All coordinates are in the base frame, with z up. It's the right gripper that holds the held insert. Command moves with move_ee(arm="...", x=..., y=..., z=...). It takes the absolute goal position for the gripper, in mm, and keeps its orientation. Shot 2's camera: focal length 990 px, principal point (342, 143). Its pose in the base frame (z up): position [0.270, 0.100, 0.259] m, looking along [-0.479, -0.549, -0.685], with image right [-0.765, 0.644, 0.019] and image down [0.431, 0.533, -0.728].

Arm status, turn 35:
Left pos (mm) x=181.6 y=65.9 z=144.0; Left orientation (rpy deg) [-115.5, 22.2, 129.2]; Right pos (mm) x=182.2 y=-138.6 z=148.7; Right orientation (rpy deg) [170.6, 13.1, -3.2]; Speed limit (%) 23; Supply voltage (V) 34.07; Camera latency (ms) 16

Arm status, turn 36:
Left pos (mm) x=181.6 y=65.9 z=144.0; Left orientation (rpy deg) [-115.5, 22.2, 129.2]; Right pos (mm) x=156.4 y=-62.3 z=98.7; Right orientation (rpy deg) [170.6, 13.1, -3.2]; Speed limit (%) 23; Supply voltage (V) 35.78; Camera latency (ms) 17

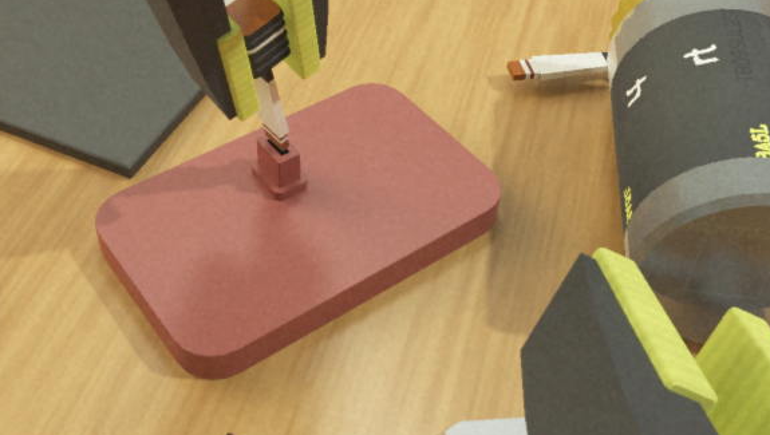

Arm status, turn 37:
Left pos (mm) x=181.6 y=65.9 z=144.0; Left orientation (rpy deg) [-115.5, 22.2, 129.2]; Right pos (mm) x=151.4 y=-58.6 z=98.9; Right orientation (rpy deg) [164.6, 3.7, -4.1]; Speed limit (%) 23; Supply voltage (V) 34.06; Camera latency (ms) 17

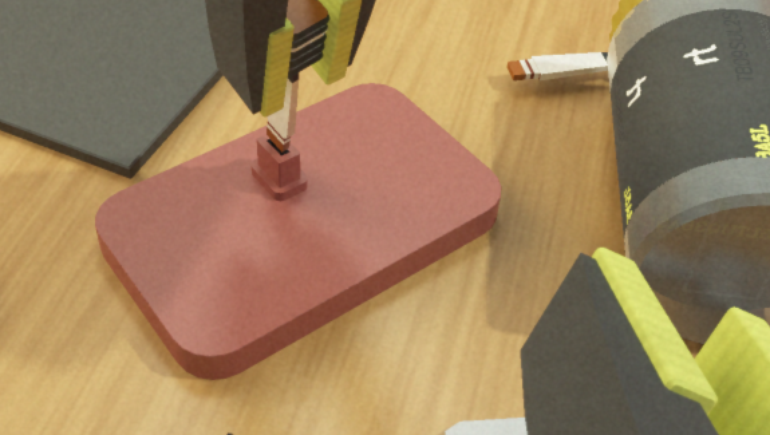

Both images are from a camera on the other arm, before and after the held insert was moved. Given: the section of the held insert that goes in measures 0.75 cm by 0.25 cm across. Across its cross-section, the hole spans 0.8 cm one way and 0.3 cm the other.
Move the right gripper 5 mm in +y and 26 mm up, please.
move_ee(arm="right", x=151.4, y=-53.6, z=124.9)
